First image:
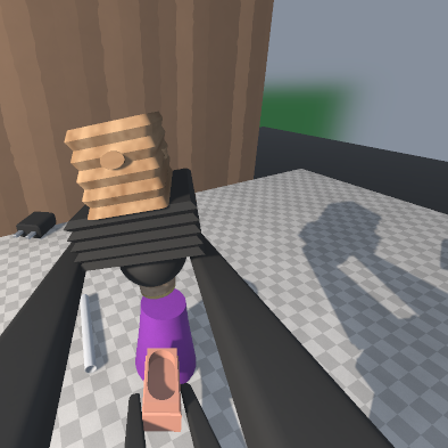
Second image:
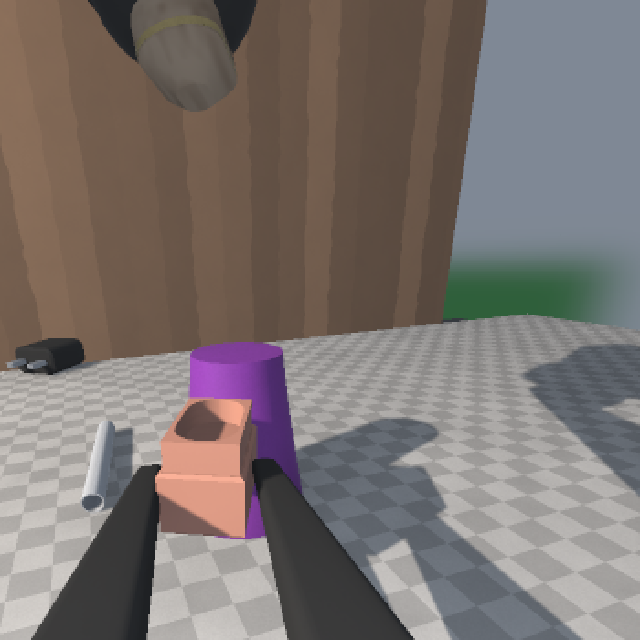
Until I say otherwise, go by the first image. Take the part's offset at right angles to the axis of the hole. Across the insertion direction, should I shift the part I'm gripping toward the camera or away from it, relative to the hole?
I should shift it away from the camera.
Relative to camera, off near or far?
Near
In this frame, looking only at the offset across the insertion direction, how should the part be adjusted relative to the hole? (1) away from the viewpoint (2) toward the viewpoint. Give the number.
1
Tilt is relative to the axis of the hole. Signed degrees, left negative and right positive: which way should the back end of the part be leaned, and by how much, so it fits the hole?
+11°
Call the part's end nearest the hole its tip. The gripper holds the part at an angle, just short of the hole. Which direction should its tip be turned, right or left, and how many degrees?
Left, 11 degrees
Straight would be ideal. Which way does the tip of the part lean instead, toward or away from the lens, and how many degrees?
Toward the lens, 7°
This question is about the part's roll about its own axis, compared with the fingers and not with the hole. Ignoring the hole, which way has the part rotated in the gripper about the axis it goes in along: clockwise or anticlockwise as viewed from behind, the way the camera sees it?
clockwise
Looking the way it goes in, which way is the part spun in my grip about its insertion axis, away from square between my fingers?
Clockwise
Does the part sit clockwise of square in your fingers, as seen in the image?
Yes
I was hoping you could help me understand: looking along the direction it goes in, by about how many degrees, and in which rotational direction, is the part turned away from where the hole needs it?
3° clockwise
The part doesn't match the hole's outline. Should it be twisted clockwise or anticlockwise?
anticlockwise
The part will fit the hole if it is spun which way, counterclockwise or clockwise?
counterclockwise
